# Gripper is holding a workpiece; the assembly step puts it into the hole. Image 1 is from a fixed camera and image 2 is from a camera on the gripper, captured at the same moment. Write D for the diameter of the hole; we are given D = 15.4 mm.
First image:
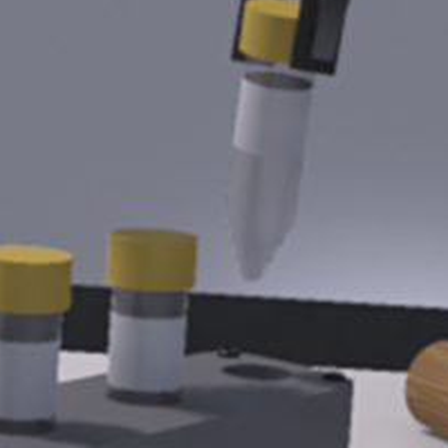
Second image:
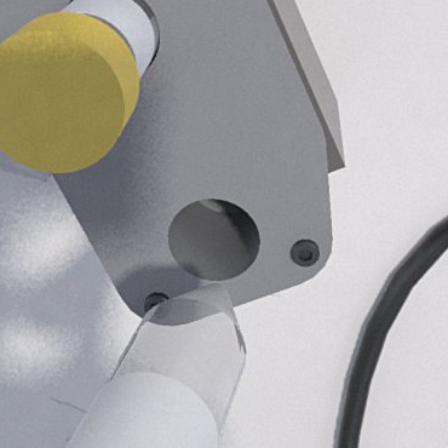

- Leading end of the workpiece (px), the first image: (250, 278)
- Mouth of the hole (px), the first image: (257, 372)
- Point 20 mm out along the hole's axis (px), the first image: (264, 277)
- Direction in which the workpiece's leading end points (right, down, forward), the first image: [-0.13, 0.96, 0.24]
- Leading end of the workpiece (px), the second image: (216, 294)
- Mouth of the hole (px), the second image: (213, 240)
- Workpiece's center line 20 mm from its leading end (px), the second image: (175, 381)
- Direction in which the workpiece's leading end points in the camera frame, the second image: [0.20, -0.33, 0.92]
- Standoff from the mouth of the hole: 19 mm
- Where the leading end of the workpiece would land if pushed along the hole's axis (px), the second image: (227, 230)
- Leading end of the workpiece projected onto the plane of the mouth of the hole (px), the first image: (244, 370)
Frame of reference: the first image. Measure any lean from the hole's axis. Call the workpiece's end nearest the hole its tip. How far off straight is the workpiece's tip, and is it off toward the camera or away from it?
7.6°, away from the camera
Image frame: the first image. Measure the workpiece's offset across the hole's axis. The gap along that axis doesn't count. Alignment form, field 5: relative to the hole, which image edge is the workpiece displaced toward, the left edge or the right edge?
Left edge
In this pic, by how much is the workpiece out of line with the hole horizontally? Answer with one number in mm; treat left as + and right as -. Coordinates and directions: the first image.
+3 mm
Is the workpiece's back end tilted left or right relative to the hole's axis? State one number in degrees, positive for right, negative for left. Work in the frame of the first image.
4.1
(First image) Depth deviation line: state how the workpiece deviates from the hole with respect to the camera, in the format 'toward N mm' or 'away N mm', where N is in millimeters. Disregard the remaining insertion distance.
away 1 mm
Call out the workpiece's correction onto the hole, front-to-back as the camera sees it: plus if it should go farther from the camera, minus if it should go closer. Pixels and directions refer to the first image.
-1 mm
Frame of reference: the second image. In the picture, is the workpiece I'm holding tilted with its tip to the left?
No
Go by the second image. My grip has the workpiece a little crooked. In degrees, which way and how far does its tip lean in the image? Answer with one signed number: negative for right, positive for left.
-8.5°
